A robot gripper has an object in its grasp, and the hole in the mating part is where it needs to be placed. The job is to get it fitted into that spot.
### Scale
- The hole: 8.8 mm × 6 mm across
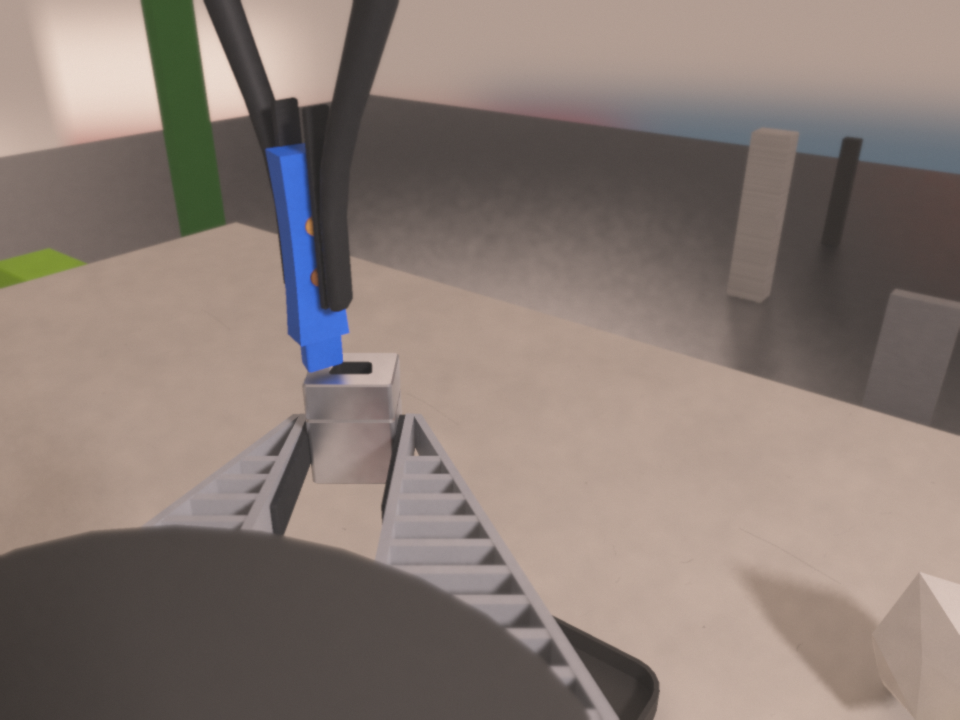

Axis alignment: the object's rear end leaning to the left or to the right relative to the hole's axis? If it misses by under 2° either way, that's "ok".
ok

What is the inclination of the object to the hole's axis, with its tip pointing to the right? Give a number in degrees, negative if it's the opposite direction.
0.0

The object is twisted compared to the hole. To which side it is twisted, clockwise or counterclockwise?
Counterclockwise

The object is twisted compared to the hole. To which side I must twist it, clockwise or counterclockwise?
Clockwise

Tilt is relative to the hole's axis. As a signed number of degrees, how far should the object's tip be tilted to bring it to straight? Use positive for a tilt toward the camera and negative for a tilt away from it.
+3.1°

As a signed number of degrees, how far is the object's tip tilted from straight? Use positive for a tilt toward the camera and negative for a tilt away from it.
-3.1°
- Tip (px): x=321, y=363
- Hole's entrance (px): x=352, y=367
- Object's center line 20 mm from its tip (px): x=312, y=271
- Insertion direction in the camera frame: [0.00, 0.90, 0.44]
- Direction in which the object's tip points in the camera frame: [-0.01, 0.87, 0.49]
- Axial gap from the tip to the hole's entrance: 2 mm
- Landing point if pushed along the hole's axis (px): x=322, y=370
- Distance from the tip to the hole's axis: 6 mm
